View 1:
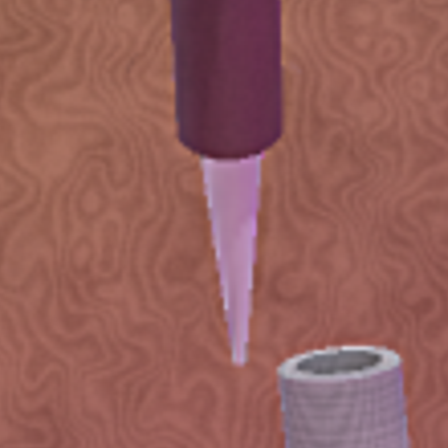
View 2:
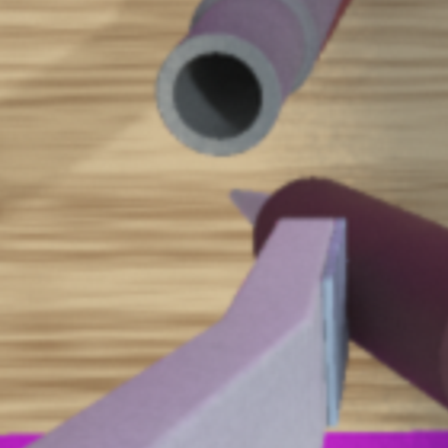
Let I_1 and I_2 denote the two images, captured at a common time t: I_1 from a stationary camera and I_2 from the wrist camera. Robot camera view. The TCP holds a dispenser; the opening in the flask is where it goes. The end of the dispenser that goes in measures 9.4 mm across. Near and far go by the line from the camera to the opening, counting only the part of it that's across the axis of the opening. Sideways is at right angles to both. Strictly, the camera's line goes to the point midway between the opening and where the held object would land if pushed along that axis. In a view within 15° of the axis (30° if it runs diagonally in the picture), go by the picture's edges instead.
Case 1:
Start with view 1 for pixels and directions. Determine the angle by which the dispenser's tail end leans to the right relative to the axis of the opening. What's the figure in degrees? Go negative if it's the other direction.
3
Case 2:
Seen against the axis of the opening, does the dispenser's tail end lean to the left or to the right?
Right
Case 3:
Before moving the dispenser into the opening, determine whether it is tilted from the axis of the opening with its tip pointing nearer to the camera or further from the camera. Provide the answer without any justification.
Further
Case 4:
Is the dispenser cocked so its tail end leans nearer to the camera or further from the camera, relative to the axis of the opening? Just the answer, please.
Nearer
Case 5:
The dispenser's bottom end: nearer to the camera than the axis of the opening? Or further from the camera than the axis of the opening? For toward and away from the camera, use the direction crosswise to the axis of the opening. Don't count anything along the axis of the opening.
Further
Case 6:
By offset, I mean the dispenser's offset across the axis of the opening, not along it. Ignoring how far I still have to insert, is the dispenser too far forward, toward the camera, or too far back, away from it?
It's too far back.
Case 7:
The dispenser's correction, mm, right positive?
14.6 mm
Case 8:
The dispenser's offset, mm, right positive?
-14.6 mm
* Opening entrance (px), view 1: (338, 362)
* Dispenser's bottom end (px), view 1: (239, 361)
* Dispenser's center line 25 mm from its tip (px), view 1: (233, 223)
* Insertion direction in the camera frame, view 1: [0.14, 0.96, 0.25]
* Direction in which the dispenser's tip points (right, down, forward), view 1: [0.12, 0.80, 0.59]
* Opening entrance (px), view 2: (217, 96)
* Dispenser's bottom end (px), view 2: (235, 195)
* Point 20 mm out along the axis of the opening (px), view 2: (197, 128)
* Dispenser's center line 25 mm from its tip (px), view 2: (278, 219)
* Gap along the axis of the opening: 1.5 mm
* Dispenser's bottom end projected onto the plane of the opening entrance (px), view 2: (236, 192)
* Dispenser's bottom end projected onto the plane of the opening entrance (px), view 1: (240, 370)
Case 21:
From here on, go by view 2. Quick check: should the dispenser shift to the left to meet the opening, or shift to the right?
It should shift to the left.
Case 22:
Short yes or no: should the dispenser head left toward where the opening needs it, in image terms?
Yes
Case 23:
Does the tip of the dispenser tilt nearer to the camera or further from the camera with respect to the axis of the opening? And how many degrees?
Further, 17 degrees
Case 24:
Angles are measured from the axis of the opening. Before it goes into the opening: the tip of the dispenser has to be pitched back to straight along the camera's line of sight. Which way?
Toward the lens
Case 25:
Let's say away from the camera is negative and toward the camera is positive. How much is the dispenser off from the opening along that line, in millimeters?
-11.4 mm
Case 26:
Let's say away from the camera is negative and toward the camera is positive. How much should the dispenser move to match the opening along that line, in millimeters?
+11.4 mm
